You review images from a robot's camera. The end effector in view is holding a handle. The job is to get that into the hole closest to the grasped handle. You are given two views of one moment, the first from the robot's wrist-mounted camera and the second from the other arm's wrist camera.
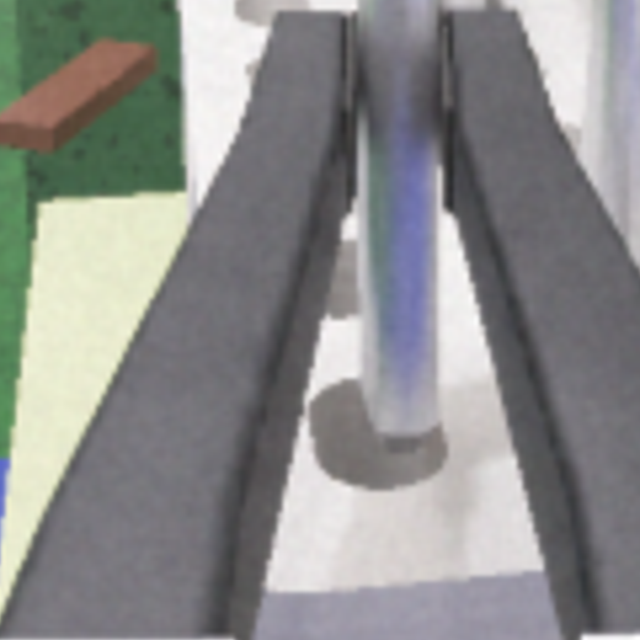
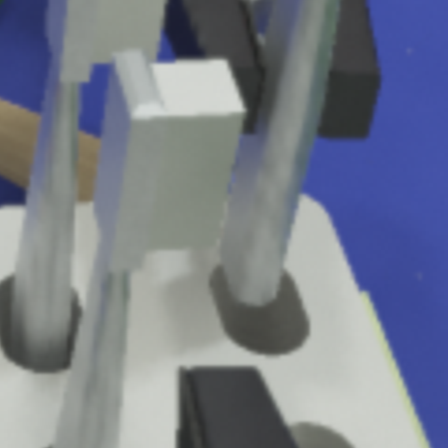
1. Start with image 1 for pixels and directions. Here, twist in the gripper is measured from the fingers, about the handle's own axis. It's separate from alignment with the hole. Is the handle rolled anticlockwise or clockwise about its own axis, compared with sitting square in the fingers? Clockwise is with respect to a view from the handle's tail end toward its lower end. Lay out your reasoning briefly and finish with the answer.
Across its lower end, its midline runs from (378, 432) to (420, 428)
Square in the fingers, that would run from (378, 430) to (420, 430)
So it's rolled about 8° anticlockwise
So: anticlockwise
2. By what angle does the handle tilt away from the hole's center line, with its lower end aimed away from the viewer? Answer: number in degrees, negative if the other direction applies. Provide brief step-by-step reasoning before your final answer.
Lower end at (399, 430)
30 mm back along its center line: (397, 164)
If it were straight, that would be at (398, 164)
The difference has a component of 0.3 px away from the viewer
At about 4.15 px/mm, that's 0.3 / 4.15 = 0.1 mm
Its tail end leans asin(0.1 / 30) = 0° that way
So: 0
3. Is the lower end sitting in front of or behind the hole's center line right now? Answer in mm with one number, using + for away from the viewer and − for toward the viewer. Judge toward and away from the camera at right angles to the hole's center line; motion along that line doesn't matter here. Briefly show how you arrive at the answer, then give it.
Image 1: lower end at (399, 430), hole at (376, 430)
Image 2: lower end at (243, 288), hole at (259, 304)
Let g be the gap along the axis, d the offset away from image 1's camera, and s the offset to the right in image 1
s ≈ 2.4 mm
In image 1 it looks -0.1 mm out along the axis: 0.84 g + 0.54 d = -0.1
In image 2 it looks 1.9 mm out along the axis: 0.7 g - 0.69 d - 0.2 s = 1.9
Solving: g = 1.3 mm, d = -2.2 mm
So: -2.2
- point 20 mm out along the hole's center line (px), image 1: (375, 257)
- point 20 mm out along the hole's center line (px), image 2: (280, 213)
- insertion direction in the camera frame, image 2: [-0.06, 0.72, 0.69]
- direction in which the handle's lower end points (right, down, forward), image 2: [-0.06, 0.72, 0.69]
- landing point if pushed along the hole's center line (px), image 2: (242, 293)
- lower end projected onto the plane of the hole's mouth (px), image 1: (399, 441)
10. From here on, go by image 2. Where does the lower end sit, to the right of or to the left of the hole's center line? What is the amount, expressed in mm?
left, 2.9 mm
